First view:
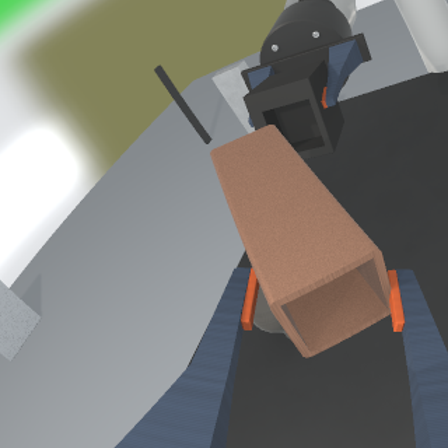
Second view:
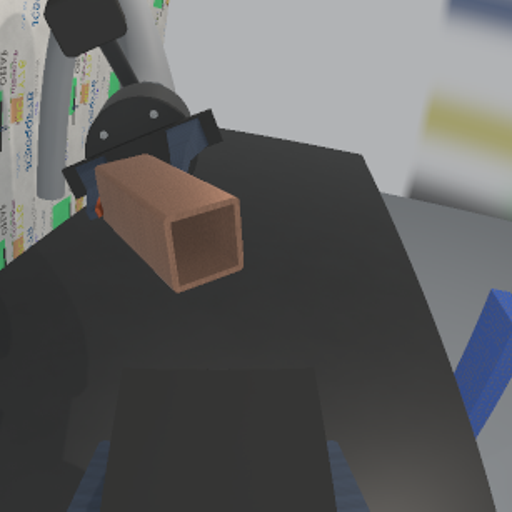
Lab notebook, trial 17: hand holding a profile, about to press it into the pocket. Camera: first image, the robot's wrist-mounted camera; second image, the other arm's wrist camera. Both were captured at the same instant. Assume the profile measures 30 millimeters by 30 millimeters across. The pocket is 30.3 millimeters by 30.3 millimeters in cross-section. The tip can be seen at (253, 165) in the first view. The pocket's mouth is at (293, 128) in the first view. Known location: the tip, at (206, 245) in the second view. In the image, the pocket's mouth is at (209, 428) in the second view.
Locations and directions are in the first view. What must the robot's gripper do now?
Tilt the profile's back end 33° left and 2° up in the image, pivoting on its tip. Shift the profile 1.1 mm right and 8.9 mm down in the image. Then push it straight in.
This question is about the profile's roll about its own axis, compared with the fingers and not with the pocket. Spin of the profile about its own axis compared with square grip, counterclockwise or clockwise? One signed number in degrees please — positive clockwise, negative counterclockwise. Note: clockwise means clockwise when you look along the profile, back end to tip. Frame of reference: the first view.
-17
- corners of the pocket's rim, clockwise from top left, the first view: (261, 111), (308, 98), (325, 145), (279, 156)
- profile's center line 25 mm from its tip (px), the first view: (270, 195)
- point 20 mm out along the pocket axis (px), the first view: (285, 141)
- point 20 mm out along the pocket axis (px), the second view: (210, 370)
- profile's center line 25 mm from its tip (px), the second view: (176, 223)
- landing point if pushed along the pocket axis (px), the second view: (201, 411)
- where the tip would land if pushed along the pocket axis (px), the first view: (291, 114)
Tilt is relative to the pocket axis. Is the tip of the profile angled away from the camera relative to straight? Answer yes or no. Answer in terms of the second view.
no
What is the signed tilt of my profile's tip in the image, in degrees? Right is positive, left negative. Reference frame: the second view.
30°
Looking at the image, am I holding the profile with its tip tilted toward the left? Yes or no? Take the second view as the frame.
No
